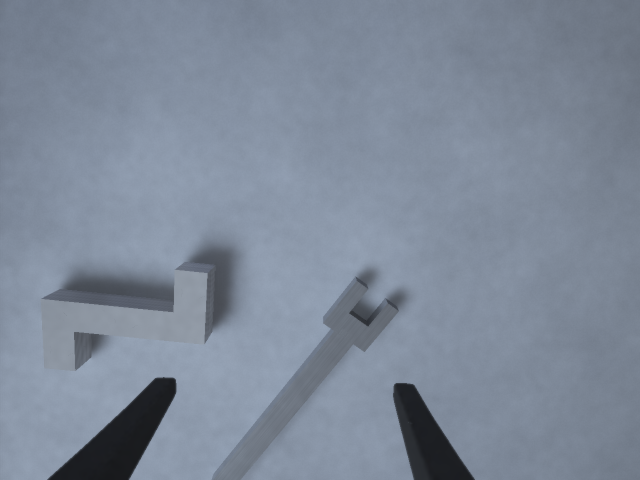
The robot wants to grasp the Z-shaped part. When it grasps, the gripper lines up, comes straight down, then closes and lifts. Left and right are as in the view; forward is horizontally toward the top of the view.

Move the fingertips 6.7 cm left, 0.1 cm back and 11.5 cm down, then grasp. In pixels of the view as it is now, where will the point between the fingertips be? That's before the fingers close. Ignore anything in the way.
[192, 276]

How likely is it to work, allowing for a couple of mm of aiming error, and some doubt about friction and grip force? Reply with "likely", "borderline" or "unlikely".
likely

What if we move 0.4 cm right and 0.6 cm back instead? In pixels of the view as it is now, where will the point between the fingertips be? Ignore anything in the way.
[298, 404]

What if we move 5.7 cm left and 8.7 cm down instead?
[192, 290]
